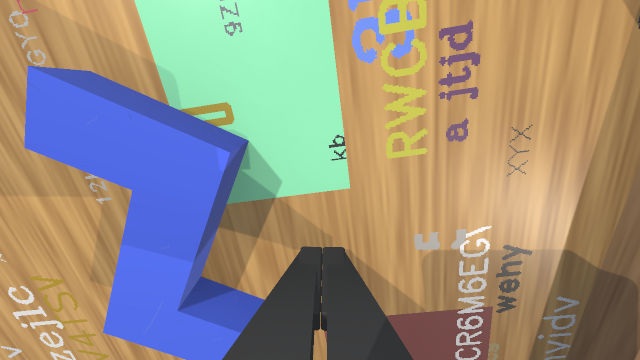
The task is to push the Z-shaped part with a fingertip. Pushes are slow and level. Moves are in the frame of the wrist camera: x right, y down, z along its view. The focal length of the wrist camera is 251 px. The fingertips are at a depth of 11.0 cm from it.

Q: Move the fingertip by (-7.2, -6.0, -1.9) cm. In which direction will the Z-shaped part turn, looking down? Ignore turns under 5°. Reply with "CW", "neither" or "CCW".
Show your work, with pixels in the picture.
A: The push goes from (322, 253) to (123, 104).
In the picture, it goes mostly left.
The center of mass is at (172, 241). Projected to the push's height, it's at (179, 233).
The push's line passes above the center of mass.
Pushing left, above the center of mass, turns it counterclockwise.
Answer: CCW
